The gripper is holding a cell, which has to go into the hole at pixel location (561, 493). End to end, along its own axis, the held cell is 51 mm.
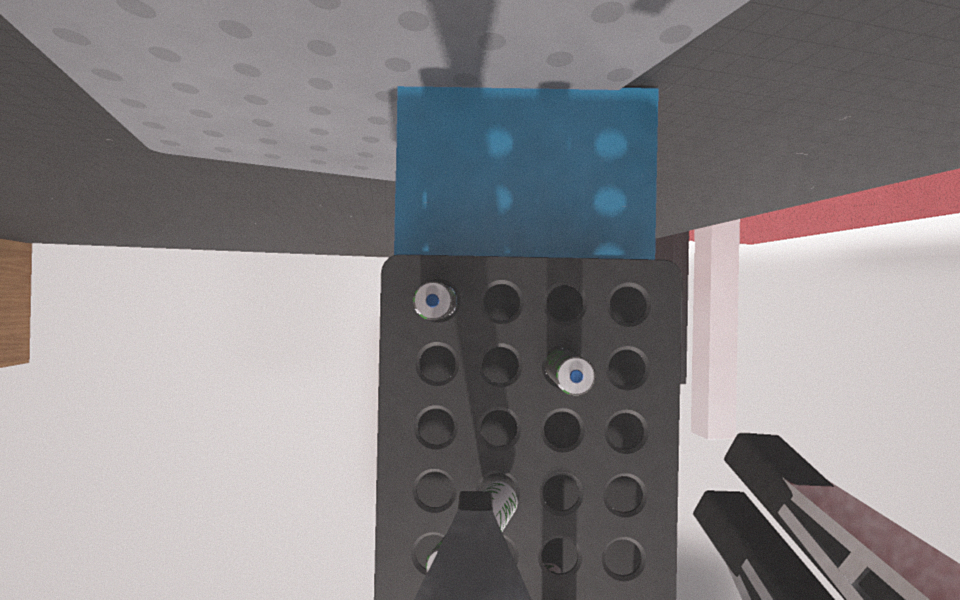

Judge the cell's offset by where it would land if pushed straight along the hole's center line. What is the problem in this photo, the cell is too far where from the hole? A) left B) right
A
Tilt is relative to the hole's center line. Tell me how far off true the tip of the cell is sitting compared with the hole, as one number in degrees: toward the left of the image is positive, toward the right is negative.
-21°
